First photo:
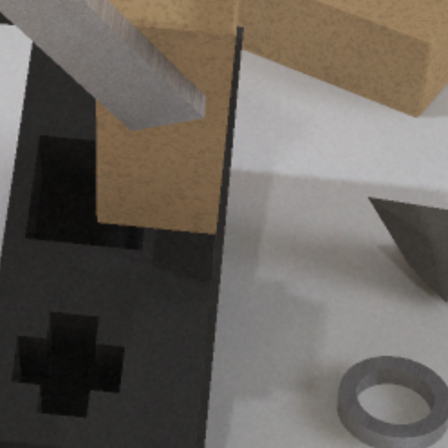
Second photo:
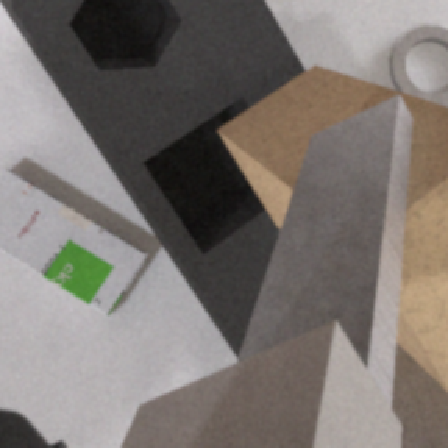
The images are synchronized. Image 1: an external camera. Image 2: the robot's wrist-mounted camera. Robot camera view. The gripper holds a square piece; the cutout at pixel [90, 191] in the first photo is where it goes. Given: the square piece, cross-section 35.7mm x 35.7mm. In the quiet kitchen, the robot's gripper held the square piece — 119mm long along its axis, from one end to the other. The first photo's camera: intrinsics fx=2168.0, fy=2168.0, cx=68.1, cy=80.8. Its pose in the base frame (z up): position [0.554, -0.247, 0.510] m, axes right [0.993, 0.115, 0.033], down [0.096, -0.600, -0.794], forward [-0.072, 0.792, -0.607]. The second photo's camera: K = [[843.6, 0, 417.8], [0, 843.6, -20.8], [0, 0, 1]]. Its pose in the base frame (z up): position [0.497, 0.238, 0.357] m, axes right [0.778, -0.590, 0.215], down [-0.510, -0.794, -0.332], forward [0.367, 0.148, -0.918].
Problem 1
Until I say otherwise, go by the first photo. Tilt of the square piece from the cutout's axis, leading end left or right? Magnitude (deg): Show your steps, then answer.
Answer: Leading end at x=162, y=177
50 mm back along its center line: x=166, y=97
If it were straight, that would be at x=166, y=97
The difference has a component of 0.0 px right
At about 3.53 px/mm, that's 0.0 / 3.53 = 0.0 mm
Its tail end leans asin(0.0 / 50) = 0° that way
So: 0°
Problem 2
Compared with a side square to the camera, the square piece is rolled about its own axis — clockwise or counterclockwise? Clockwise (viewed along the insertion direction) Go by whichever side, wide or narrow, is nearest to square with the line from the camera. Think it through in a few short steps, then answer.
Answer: Across its leading end, its midline runs from x=107, y=171 to x=216, y=182
Square to the camera, that would run from x=107, y=174 to x=217, y=179
So it's rolled about 3° clockwise
So: Clockwise
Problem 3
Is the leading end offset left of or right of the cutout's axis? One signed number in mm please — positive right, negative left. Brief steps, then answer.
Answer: Leading end at x=162, y=177, cutout at x=90, y=191
Gap along the axis ≈ 14.8 mm
Pushed straight in, it lands at x=161, y=198
Its miss has a component of 71.0 px right
Scale that way ≈ 3.23 px/mm
Offset = 71.0 / 3.23 = 22.0 mm
So: 22.0
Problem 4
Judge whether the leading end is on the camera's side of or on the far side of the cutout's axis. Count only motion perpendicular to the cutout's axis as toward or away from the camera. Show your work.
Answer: The first photo: leading end at x=162, y=177, cutout at x=90, y=191
The second photo: leading end at x=294, y=143, cutout at x=223, y=175
Let g be the gap along the axis, d the offset away from the first photo's camera, and s the offset to the right in the first photo
s ≈ 22.0 mm
In the first photo it looks 4.1 mm out along the axis: 0.45 g + 0.89 d - 0.03 s = 4.1
In the second photo it looks 9.0 mm out along the axis: 0.31 g - 0.94 d + 0.11 s = 9.0
Solving: g = 14.8 mm, d = -2.1 mm
So: Camera's side
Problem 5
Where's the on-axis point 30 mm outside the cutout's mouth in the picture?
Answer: x=89, y=147
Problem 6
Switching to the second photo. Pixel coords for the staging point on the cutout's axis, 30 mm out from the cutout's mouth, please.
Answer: x=246, y=197
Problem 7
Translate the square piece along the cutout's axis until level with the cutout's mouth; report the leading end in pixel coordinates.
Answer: x=281, y=135
